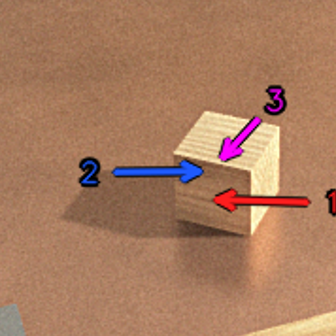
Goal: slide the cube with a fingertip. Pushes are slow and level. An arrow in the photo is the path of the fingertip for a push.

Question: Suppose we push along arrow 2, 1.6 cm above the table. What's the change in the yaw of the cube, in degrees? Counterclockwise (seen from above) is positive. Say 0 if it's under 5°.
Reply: 0
